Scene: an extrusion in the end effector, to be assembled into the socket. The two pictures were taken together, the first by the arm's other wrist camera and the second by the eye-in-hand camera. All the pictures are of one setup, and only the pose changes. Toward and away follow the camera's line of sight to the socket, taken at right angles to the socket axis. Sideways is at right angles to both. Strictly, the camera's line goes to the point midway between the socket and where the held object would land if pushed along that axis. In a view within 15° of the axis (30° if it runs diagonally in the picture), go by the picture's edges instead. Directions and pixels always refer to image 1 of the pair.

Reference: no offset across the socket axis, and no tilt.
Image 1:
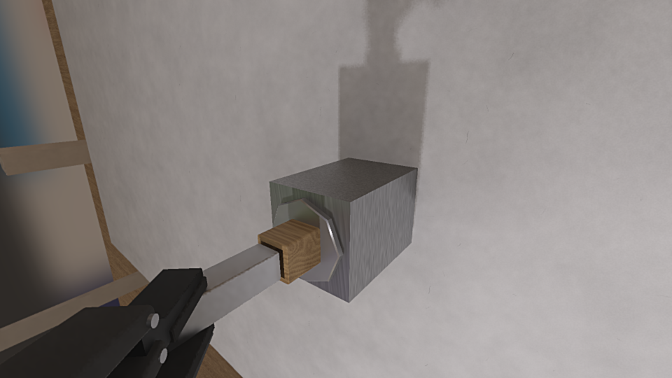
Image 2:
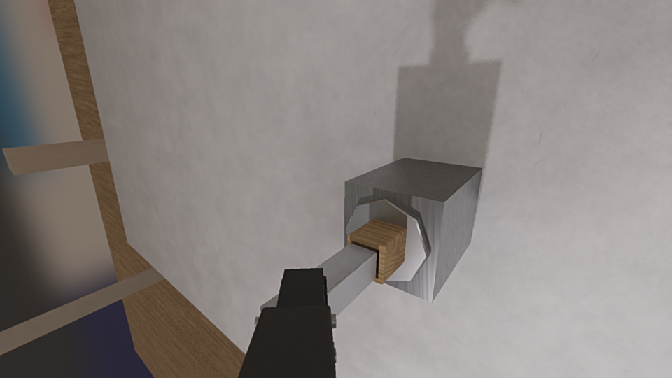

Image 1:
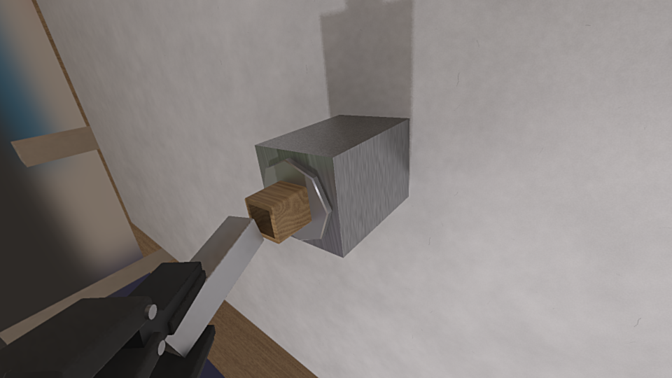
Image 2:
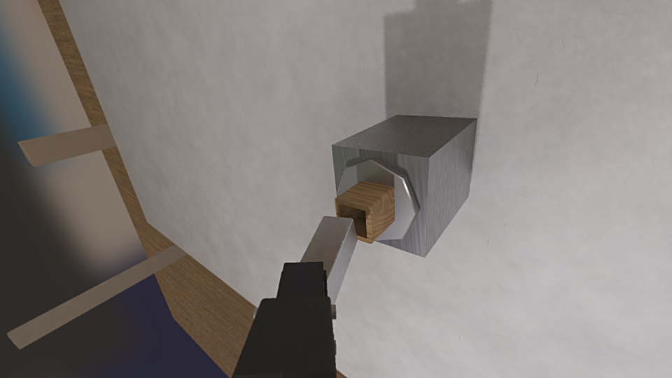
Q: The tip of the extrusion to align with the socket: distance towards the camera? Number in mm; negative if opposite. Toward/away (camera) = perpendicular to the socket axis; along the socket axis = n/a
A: 1.7
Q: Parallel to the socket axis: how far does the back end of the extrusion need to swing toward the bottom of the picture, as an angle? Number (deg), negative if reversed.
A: -20
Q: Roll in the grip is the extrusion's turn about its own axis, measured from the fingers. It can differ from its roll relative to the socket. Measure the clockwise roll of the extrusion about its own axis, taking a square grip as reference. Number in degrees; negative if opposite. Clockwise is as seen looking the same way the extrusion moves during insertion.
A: -4

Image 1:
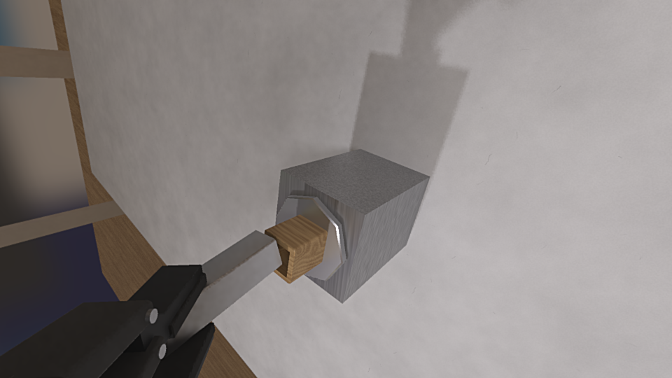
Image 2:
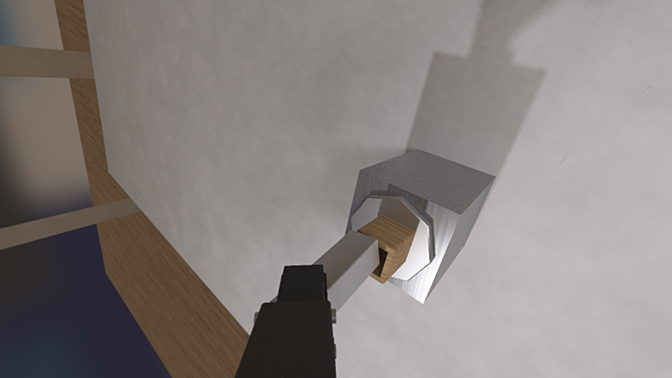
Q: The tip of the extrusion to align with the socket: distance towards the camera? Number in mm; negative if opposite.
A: -4.3
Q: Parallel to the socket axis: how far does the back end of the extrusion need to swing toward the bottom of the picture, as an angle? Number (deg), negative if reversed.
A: -8
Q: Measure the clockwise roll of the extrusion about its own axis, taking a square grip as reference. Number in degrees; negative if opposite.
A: 0

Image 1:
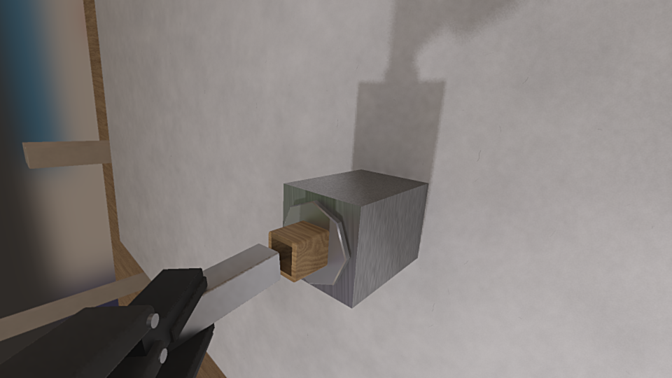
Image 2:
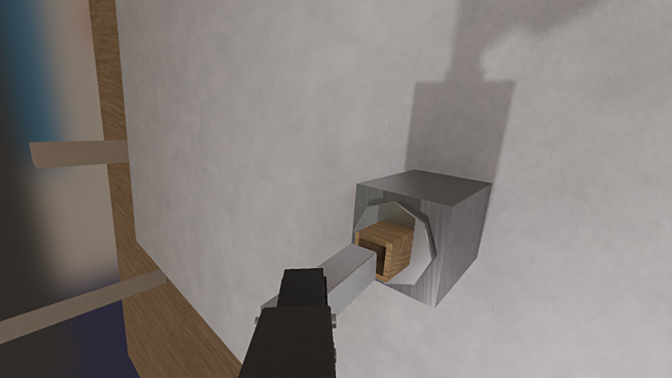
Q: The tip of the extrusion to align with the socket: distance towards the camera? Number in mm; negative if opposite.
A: 0.2
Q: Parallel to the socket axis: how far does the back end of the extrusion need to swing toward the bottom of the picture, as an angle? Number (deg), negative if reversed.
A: -6
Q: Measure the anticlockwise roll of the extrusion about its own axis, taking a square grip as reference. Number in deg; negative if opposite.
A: 0

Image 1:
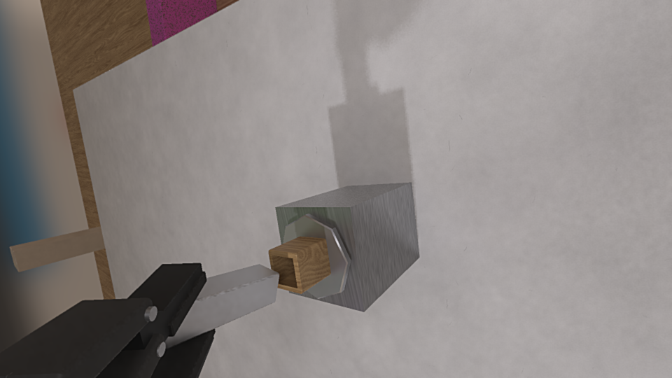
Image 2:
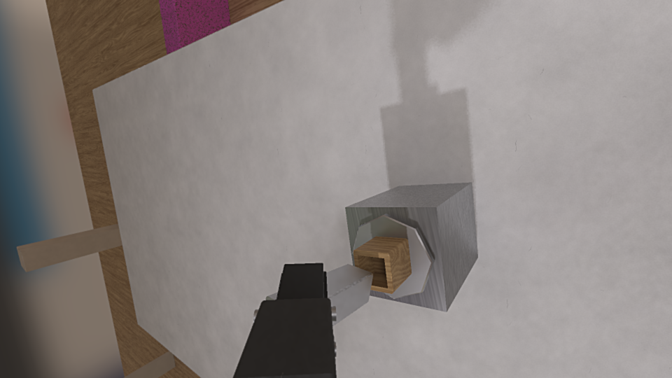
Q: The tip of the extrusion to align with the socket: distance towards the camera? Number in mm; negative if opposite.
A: 6.0
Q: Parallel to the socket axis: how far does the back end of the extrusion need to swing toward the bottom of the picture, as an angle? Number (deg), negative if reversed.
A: 7
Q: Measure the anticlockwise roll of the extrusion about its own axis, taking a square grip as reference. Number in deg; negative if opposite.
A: 0

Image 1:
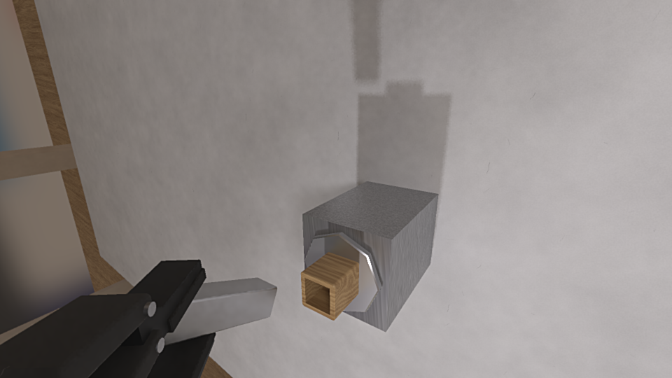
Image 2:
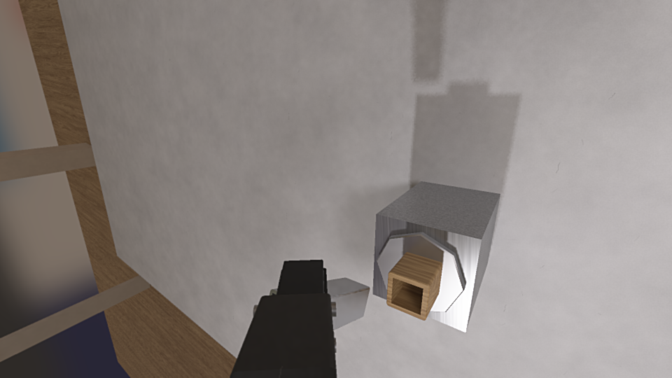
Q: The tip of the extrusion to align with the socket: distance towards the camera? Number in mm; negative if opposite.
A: 18.0
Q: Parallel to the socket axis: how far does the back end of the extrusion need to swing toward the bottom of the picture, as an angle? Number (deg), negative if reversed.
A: 17
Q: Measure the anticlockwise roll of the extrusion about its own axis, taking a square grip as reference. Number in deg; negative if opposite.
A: 0
